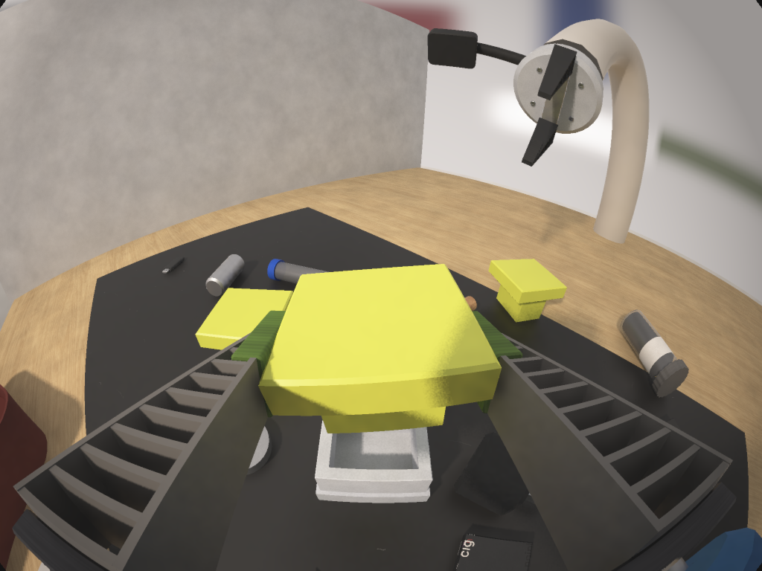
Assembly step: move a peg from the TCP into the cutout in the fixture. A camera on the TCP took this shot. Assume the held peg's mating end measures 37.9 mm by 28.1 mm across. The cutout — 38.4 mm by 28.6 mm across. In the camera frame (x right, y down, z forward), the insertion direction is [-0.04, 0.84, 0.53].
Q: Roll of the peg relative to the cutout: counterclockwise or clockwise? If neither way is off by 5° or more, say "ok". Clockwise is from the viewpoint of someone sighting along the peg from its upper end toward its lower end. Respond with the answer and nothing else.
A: ok

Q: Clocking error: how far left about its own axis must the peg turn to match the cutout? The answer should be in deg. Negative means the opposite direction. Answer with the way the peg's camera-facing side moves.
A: 2

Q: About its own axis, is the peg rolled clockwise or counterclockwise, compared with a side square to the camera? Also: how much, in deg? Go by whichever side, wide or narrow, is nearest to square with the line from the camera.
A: Clockwise, 1°

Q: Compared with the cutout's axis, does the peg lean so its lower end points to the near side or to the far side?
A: Near side

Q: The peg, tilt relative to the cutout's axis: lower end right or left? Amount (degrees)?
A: Right, 6°

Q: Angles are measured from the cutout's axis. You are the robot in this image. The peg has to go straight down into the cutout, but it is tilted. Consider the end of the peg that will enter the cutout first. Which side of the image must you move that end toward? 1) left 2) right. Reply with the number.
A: 1

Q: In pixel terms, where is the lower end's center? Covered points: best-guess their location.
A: (383, 400)

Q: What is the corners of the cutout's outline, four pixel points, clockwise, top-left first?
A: (334, 413), (414, 415), (419, 468), (328, 467)

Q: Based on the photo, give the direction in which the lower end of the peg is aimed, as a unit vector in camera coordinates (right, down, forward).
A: [0.06, 0.88, 0.48]

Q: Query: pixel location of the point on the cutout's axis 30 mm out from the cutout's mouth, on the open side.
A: (375, 405)

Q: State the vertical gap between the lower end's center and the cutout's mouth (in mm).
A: 34.6 mm

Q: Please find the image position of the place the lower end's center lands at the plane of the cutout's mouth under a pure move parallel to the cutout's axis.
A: (379, 443)
